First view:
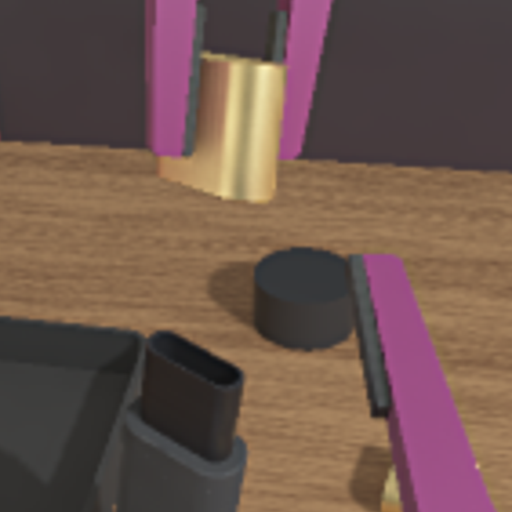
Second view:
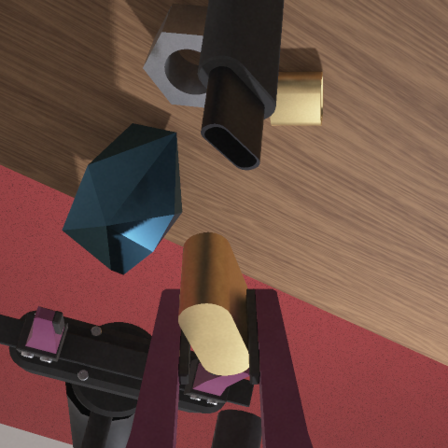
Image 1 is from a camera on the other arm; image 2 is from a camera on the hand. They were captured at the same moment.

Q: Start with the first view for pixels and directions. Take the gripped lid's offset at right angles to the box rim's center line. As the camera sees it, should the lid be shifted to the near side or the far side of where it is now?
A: the near side

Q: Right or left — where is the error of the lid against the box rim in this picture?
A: Left

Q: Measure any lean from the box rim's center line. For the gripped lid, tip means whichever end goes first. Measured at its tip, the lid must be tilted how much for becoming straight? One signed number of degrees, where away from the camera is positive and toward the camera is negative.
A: +20.6°

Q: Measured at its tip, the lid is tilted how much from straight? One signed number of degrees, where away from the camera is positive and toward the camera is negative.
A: -20.6°

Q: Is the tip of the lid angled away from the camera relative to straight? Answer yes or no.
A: no

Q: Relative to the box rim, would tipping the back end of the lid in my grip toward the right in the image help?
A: Yes

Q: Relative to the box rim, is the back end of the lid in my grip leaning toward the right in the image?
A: No

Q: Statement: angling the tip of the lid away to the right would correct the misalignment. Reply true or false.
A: false
